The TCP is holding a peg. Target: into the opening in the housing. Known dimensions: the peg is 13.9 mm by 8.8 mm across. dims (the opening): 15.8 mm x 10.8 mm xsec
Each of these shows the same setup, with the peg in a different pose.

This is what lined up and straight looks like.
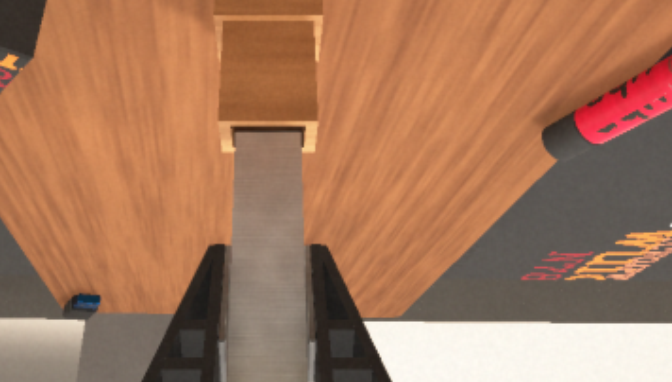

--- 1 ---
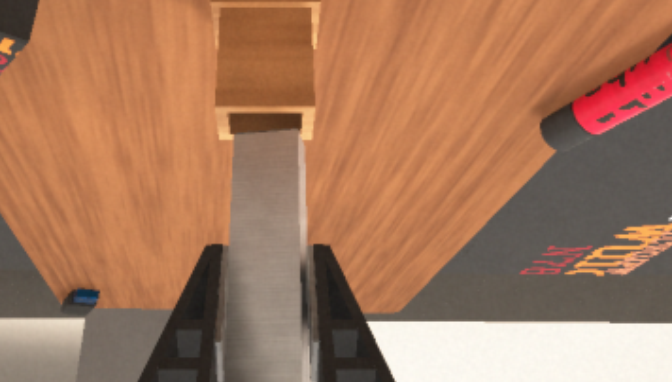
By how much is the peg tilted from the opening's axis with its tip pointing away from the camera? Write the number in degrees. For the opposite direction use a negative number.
0

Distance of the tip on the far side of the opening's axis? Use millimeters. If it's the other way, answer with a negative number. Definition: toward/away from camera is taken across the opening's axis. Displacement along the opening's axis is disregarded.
1.9

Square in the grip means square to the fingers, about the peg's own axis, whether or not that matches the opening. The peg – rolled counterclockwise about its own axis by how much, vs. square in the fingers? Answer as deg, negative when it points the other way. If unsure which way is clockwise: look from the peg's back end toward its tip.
11

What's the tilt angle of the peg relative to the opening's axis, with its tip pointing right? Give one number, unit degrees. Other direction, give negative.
0

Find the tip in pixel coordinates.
[269, 137]

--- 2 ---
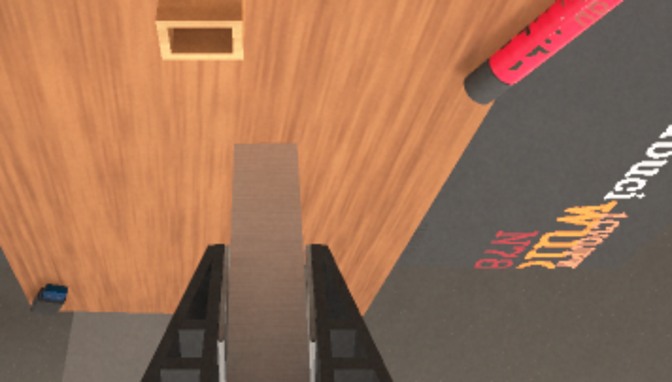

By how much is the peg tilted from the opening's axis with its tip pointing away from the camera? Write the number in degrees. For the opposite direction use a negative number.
10

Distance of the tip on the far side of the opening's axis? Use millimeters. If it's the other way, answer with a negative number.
1.4

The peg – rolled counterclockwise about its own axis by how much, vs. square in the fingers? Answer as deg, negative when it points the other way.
0

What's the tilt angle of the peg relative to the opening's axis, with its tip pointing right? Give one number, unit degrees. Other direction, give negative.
0

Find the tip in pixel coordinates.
[265, 153]

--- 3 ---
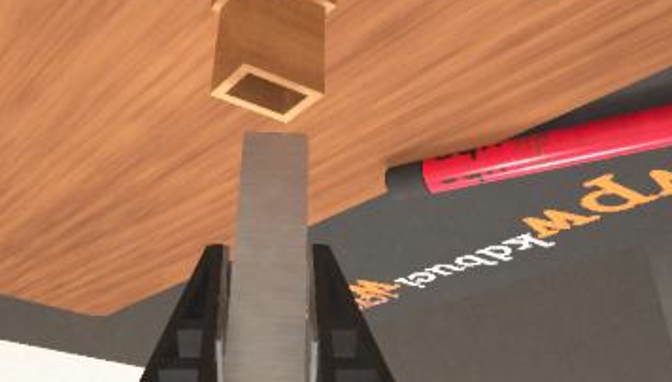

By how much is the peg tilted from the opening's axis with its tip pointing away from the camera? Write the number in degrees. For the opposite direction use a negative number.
0

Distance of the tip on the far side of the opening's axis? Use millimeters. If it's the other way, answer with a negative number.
1.6

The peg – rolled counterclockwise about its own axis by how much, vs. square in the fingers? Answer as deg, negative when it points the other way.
0

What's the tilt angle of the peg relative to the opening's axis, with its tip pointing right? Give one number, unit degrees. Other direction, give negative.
0

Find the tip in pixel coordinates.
[276, 140]

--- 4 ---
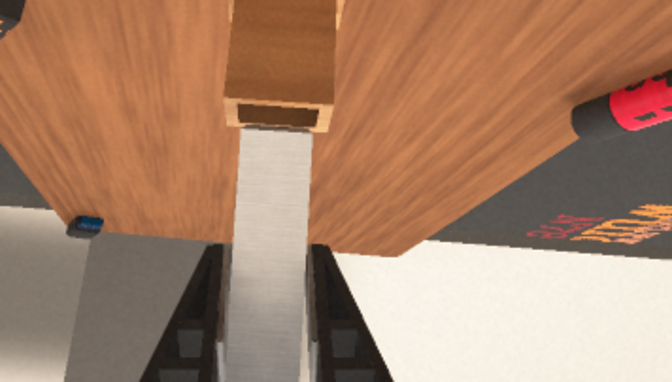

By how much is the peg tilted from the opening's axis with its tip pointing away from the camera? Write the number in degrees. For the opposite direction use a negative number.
-21

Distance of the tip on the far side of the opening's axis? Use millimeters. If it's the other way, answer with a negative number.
2.2

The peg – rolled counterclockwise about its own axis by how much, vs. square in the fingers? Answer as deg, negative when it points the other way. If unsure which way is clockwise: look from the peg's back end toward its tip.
2

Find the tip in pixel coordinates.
[277, 126]
